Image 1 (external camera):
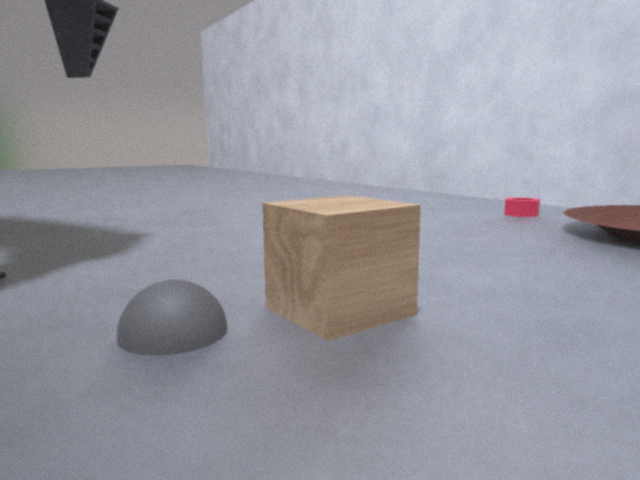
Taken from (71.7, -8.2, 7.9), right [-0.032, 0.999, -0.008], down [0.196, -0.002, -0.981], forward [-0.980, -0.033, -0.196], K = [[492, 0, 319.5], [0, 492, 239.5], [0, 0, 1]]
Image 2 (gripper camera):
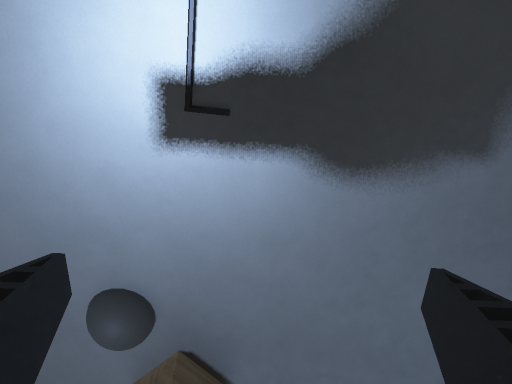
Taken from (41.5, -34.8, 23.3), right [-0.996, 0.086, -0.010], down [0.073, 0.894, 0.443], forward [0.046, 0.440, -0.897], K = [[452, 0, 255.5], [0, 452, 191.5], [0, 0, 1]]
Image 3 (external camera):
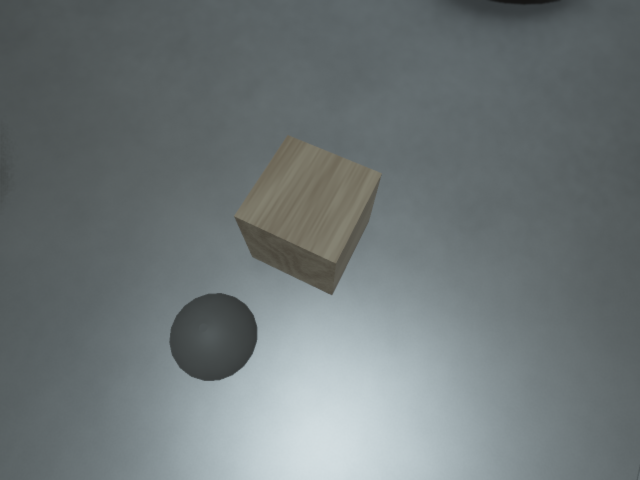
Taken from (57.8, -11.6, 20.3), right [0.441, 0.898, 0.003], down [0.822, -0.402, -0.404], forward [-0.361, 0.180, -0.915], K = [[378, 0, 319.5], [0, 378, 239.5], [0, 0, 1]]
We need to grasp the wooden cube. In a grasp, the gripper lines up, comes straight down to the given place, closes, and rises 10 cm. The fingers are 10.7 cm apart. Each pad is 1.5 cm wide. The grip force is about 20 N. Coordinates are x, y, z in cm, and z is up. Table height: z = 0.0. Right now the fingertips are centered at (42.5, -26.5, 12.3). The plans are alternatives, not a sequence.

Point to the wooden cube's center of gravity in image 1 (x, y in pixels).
(339, 258)

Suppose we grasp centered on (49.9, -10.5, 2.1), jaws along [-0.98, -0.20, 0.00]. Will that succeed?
Yes.

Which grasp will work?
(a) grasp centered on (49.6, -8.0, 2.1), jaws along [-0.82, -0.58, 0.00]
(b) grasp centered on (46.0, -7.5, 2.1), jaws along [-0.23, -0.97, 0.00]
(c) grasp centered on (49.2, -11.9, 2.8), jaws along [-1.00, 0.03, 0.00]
(a)

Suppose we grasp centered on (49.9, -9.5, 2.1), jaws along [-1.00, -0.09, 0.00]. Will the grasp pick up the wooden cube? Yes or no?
Yes

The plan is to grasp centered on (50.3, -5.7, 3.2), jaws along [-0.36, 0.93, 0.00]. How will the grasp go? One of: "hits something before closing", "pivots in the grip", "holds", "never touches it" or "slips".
holds

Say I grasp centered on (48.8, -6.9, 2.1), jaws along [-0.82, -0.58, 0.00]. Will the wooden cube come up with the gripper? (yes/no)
yes

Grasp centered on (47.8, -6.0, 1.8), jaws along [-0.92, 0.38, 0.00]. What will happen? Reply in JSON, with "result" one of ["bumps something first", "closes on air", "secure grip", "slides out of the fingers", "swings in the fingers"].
{"result": "bumps something first"}

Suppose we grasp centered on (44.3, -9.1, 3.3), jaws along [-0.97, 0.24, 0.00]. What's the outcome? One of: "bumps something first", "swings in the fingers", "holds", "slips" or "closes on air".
bumps something first

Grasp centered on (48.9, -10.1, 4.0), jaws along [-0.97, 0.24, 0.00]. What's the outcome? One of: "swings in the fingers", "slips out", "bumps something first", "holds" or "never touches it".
slips out

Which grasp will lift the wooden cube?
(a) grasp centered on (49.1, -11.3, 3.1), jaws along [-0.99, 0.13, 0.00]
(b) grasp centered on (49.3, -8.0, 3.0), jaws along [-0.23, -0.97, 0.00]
(b)
